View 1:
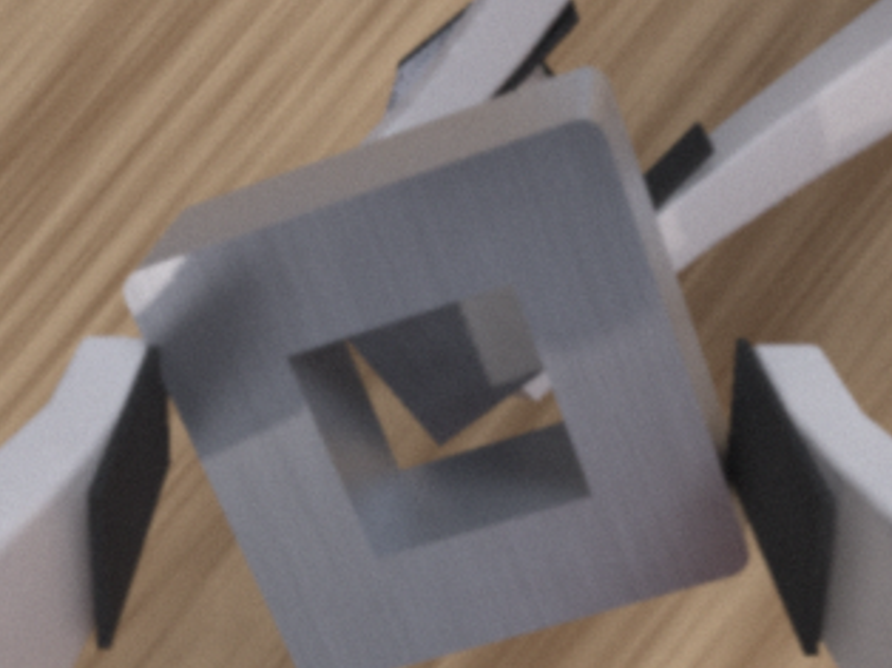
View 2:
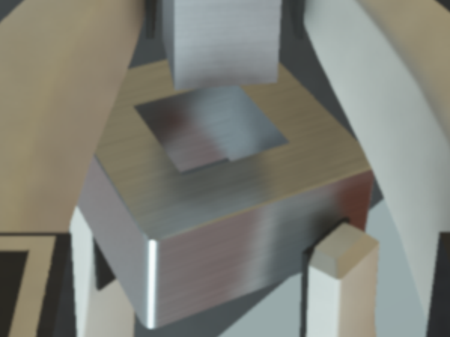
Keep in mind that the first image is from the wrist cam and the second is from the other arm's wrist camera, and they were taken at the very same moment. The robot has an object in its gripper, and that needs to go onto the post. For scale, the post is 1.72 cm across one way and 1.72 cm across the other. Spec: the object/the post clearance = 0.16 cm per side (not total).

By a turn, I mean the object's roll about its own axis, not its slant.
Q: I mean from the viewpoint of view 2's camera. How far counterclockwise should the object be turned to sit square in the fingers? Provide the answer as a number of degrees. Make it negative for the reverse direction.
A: 22

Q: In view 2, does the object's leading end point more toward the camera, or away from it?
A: toward

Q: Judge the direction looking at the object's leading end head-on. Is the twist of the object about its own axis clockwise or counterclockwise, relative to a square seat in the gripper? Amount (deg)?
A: 22° clockwise
